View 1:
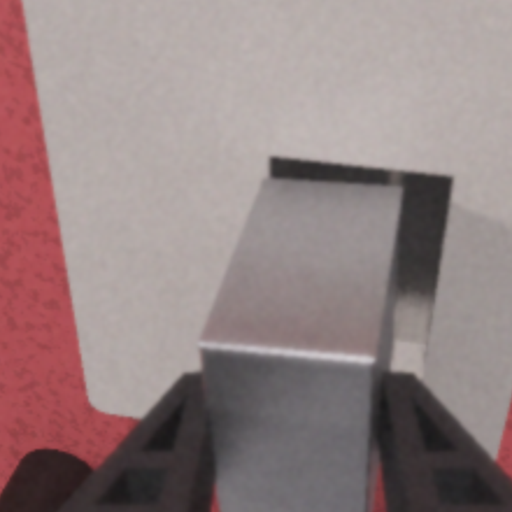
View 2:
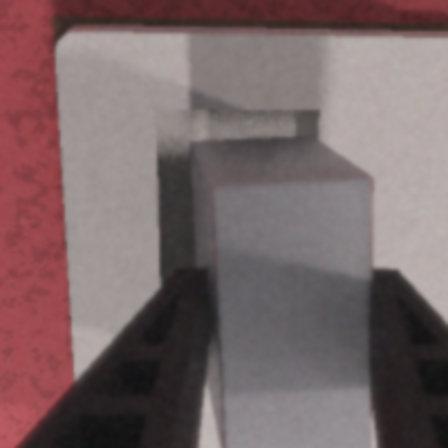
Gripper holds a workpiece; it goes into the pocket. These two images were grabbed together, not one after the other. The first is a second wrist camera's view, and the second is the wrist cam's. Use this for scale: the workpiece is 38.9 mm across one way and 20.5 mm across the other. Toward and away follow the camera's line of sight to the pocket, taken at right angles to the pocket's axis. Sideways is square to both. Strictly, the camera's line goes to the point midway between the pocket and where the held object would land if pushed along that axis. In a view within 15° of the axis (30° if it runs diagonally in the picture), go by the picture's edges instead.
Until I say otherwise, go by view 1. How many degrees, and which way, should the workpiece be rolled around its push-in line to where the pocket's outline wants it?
3° clockwise.

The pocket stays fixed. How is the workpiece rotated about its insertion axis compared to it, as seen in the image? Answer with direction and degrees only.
counterclockwise 3 degrees

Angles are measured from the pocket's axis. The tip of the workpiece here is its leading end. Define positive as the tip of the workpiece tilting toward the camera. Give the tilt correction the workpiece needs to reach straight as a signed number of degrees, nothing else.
-2

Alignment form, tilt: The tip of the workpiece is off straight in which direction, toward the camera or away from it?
The tip is off straight by 2° toward the camera.

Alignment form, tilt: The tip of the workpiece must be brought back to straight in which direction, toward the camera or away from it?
The tip must be brought back 2° away from the camera.

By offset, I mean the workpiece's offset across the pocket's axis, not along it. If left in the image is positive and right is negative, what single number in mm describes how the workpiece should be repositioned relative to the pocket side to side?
-3.0 mm

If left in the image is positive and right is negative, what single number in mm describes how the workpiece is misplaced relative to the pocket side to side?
+3.0 mm

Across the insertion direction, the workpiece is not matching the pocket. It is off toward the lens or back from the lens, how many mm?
Toward the lens, 0.8 mm.

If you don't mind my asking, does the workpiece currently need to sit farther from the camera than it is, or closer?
farther

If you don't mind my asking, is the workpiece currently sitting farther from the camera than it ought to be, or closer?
closer
